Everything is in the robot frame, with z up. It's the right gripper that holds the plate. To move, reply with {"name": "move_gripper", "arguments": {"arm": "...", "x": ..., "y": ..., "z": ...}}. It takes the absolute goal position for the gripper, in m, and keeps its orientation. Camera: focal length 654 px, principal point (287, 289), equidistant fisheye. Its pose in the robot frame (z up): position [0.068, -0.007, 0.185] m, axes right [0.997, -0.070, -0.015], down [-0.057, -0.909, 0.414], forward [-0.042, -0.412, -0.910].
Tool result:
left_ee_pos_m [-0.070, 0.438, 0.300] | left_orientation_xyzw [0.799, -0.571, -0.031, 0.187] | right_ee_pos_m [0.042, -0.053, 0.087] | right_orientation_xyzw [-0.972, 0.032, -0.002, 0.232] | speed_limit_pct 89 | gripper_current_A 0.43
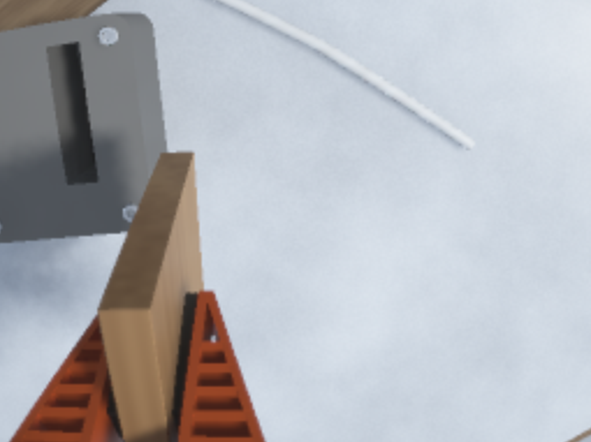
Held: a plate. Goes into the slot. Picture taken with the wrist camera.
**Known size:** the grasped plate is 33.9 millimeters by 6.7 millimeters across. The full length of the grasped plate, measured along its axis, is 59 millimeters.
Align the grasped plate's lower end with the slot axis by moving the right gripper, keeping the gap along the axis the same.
{"name": "move_gripper", "arguments": {"arm": "right", "x": 0.011, "y": -0.030, "z": 0.087}}

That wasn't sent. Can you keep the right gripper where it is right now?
{"name": "move_gripper", "arguments": {"arm": "right", "x": 0.042, "y": -0.053, "z": 0.087}}

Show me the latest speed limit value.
89%
